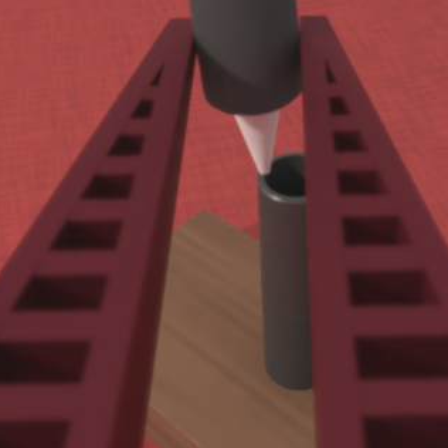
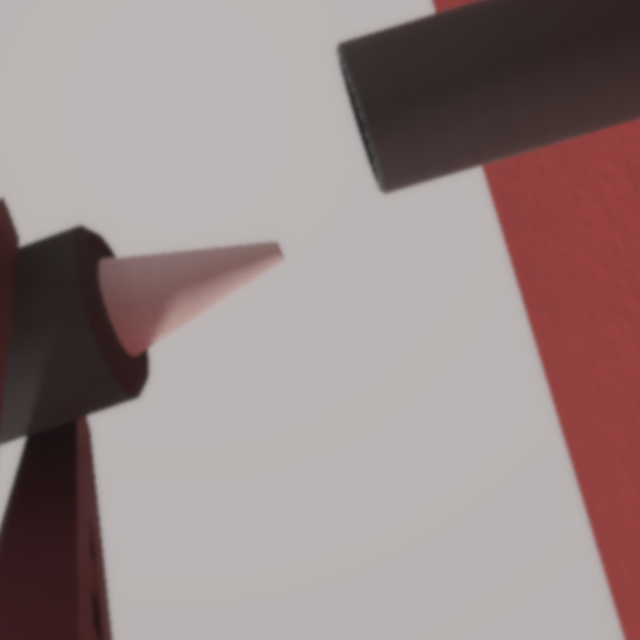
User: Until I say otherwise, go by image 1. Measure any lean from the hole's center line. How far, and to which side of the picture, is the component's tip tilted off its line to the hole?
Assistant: 4° to the right
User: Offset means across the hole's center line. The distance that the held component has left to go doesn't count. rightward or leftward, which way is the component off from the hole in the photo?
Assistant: leftward
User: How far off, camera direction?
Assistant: 12 mm too close to the camera.
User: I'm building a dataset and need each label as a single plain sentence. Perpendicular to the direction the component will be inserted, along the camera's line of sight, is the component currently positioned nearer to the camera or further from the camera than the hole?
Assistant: It is positioned nearer to the camera.
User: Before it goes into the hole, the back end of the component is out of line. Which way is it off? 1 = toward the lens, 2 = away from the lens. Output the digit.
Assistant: 2
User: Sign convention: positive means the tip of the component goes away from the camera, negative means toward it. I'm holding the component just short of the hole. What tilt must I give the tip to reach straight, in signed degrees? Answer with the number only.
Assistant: 3
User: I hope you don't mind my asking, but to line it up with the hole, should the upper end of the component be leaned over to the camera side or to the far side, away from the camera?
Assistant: Camera side
